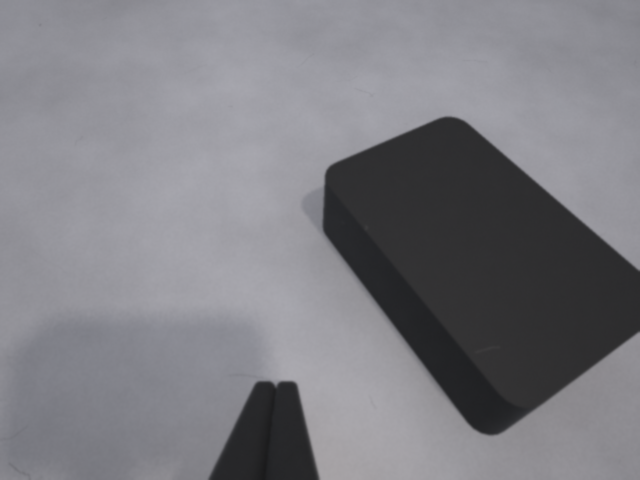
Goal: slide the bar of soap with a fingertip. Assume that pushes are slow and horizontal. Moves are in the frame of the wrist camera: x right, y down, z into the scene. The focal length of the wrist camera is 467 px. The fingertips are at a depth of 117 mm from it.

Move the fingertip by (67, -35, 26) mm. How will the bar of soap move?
It slides, and turns counterclockwise by about 25° (seen from above).
